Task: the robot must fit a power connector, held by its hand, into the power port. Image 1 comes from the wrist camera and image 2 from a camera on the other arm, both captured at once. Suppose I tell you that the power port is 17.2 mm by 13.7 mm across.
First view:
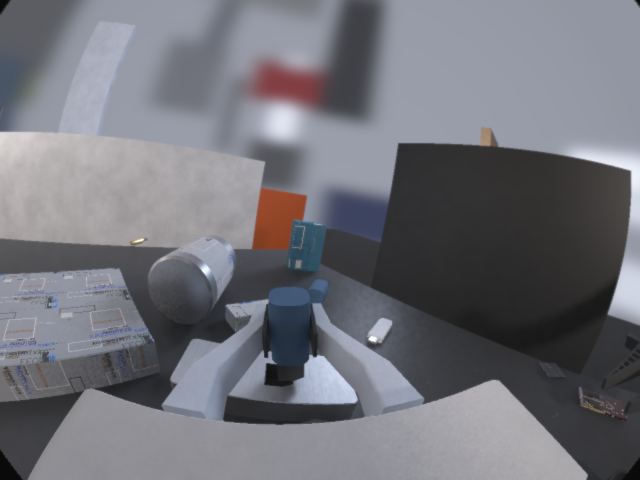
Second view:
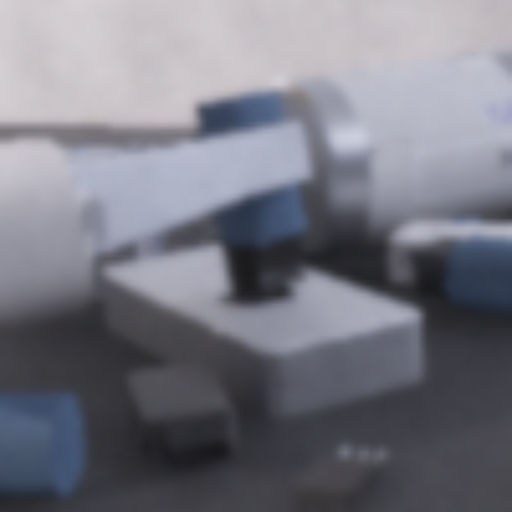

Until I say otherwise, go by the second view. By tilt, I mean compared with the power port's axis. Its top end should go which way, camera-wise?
Toward the camera.

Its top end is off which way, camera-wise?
Away from the camera.

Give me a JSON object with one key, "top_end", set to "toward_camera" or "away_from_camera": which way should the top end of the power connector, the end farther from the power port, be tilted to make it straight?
{"top_end": "toward_camera"}

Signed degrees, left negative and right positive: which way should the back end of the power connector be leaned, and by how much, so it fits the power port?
+7°

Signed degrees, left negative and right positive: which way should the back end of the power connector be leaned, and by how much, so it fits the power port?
+7°

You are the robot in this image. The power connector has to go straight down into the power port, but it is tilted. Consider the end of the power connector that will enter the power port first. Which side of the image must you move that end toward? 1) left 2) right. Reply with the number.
1

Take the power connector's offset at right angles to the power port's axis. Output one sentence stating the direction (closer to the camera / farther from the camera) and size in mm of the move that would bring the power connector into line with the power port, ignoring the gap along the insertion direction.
Move it 5.0 mm farther from the camera.

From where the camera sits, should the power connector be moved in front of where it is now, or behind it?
behind

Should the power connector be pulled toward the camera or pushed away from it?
pushed

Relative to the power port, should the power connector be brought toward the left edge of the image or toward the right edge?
It should be brought toward the left edge.
